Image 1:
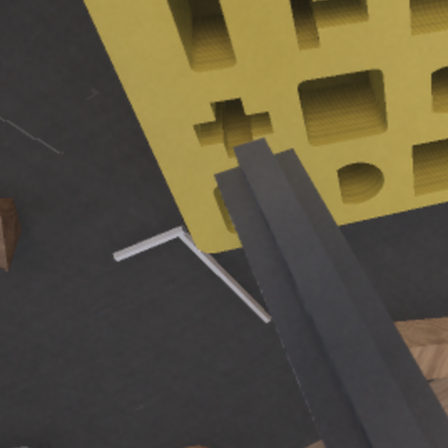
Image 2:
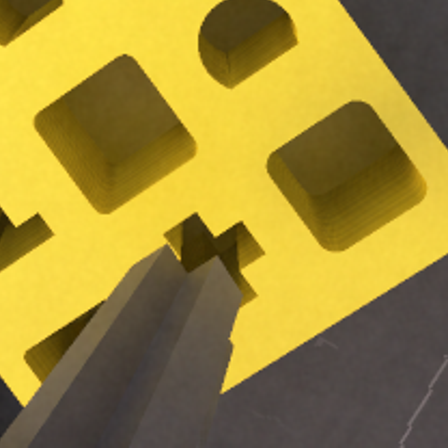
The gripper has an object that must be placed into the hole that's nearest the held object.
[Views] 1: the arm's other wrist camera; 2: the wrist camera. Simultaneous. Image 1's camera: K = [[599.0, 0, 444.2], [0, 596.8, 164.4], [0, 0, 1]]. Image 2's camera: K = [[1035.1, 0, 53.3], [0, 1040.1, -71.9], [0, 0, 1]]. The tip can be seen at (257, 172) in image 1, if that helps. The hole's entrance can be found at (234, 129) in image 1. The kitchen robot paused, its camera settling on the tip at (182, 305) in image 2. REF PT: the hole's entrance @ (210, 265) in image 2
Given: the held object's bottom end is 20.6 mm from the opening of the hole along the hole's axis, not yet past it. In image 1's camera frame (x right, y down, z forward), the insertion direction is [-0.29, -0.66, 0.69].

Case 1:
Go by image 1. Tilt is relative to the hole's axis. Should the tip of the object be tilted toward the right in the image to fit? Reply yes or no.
yes

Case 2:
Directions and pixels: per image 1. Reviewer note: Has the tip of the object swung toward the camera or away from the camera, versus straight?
The tip has swung 2° away from the camera.

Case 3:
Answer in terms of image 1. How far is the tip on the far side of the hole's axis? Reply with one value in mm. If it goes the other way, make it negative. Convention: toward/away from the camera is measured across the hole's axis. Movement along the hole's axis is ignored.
-3.1

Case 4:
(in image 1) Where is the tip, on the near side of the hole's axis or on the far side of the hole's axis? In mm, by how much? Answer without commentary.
3.1 mm to the near side

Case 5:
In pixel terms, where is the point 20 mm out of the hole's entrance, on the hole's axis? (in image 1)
(238, 181)

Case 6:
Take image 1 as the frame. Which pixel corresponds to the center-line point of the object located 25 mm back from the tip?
(293, 245)

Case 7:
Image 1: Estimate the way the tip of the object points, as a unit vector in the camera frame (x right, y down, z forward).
[-0.49, -0.60, 0.63]

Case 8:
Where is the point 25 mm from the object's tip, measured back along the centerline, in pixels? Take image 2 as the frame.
(155, 358)

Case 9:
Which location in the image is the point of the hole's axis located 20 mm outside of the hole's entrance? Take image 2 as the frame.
(212, 319)

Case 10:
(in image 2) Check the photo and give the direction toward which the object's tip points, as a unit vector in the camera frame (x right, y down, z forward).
[0.26, 0.06, 0.96]

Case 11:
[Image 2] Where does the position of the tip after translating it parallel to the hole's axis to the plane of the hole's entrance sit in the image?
(183, 250)

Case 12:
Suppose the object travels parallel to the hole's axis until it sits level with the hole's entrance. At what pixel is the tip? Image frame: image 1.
(251, 118)

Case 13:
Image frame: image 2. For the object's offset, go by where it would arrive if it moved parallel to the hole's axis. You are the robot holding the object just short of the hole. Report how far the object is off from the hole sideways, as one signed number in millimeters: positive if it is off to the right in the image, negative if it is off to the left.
-4.8 mm

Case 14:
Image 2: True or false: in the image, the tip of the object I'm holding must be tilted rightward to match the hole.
False

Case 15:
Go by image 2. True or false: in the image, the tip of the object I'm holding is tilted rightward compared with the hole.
True
